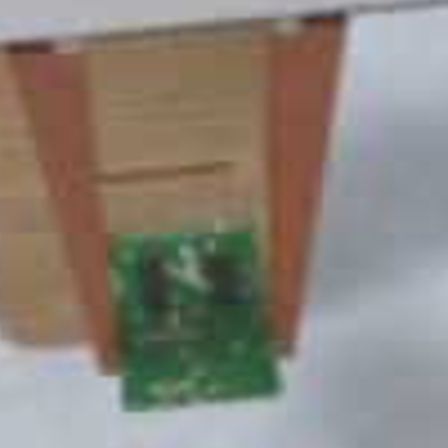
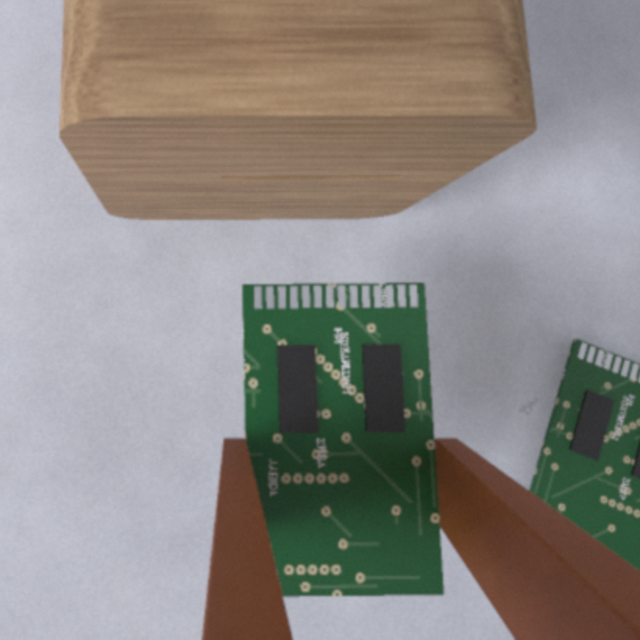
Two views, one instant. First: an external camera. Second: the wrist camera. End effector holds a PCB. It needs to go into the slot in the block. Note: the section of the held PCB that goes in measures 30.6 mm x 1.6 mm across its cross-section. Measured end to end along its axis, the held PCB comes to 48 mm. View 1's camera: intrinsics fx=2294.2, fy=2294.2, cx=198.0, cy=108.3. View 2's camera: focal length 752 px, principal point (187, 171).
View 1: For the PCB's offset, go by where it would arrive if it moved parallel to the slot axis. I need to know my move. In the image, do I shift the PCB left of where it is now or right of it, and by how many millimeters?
Left of it, 3 mm
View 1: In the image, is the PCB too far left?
No
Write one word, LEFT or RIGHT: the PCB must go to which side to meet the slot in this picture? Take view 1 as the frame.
LEFT
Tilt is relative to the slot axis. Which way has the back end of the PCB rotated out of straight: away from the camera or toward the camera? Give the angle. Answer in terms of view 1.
Away from the camera, 3°
